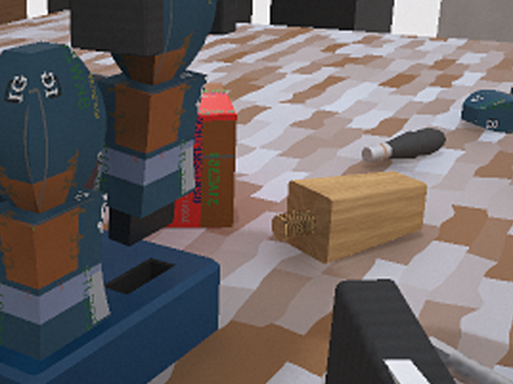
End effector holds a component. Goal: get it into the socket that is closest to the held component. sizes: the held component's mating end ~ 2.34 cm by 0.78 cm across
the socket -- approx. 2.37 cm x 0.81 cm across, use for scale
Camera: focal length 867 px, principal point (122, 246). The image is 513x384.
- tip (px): (141, 231)
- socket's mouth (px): (139, 275)
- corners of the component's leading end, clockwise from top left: (109, 238), (152, 216), (171, 223), (129, 246)
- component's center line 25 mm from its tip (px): (147, 153)
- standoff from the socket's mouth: 11.4 mm
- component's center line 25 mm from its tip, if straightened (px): (140, 151)
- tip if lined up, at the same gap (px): (139, 240)

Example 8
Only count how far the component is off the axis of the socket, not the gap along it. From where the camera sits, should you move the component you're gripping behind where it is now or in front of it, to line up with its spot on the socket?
In front

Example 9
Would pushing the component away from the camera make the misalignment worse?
Yes

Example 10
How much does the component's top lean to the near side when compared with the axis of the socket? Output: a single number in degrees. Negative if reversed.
4

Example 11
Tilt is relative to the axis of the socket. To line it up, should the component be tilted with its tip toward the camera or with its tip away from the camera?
Tilt it 4° with its tip toward the camera.

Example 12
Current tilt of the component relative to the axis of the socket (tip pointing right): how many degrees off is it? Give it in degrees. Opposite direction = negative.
-5

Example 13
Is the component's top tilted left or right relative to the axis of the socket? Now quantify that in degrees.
right, 5°
